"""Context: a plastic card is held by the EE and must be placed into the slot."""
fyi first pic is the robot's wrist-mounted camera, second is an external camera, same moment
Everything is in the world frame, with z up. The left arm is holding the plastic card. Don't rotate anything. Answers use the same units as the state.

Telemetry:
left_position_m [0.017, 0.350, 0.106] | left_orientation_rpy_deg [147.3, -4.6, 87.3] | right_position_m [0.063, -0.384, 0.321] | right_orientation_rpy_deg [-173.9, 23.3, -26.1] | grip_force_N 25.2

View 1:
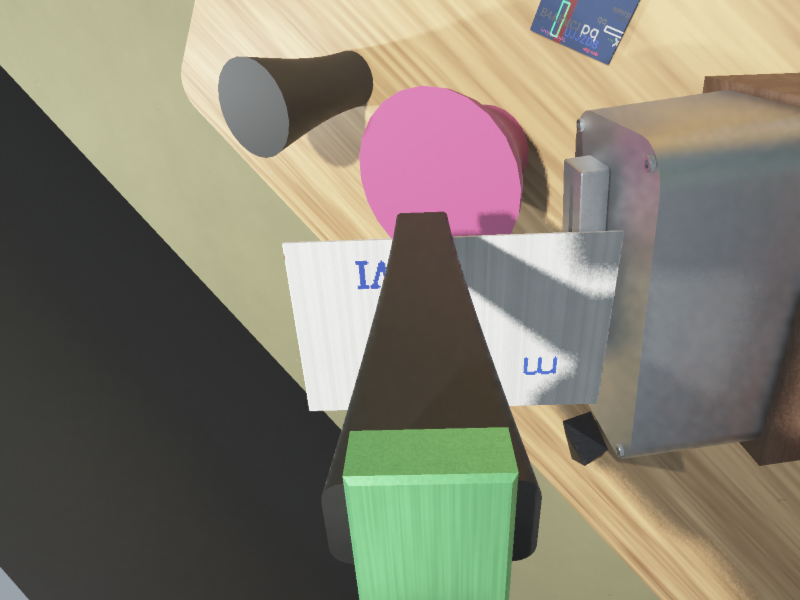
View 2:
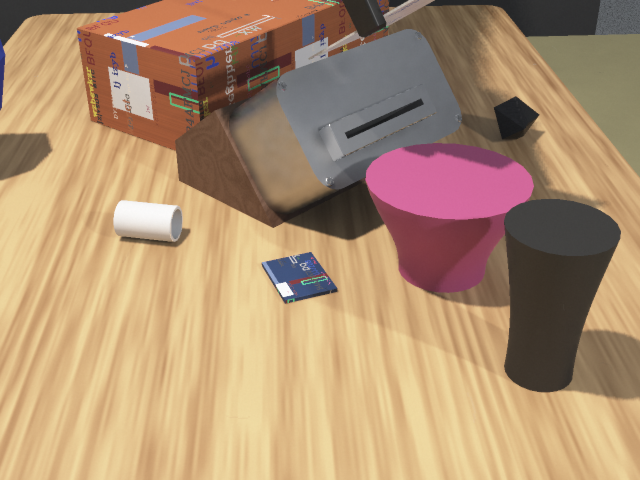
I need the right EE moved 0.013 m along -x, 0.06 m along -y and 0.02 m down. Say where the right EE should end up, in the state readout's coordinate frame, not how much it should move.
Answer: [0.050, -0.444, 0.301]
